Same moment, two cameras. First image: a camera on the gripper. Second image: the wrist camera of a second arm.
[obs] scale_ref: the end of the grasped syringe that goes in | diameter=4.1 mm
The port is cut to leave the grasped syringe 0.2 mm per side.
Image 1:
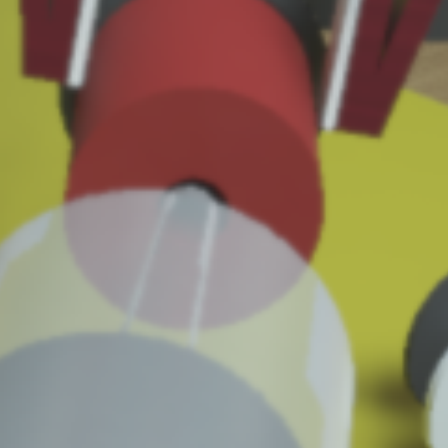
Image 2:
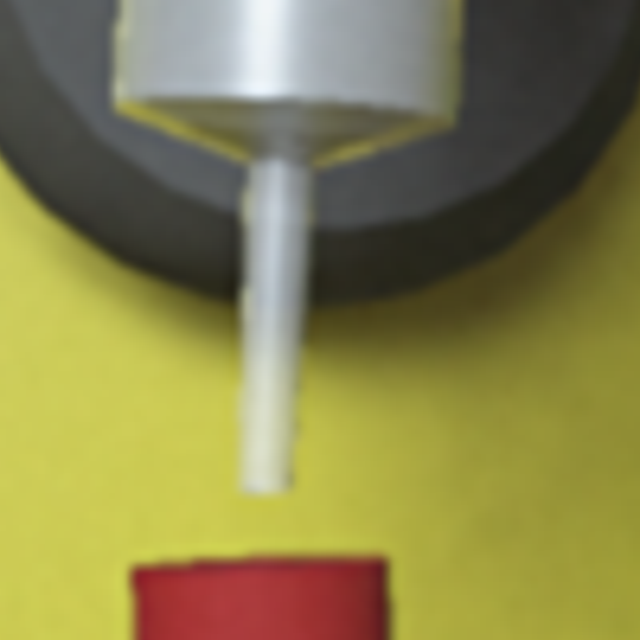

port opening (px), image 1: (192, 212)
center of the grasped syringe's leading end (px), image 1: (189, 213)
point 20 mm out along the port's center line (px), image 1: (191, 356)
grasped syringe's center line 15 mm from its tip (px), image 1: (162, 317)
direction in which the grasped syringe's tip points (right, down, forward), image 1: [0.19, -0.51, 0.84]
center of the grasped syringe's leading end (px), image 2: (265, 492)
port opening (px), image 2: (259, 562)
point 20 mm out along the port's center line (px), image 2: (246, 235)
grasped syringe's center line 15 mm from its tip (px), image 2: (278, 244)
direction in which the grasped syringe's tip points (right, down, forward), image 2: [-0.05, 1.00, 0.06]
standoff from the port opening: 4.3 mm
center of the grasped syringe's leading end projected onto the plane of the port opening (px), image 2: (267, 563)
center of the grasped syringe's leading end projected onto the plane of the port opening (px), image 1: (189, 185)

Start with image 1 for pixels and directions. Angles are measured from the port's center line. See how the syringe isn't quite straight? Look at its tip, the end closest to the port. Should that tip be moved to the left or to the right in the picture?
Left

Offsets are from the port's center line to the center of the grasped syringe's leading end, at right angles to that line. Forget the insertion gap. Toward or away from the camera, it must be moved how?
Away from the camera

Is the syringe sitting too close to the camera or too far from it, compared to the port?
Too close
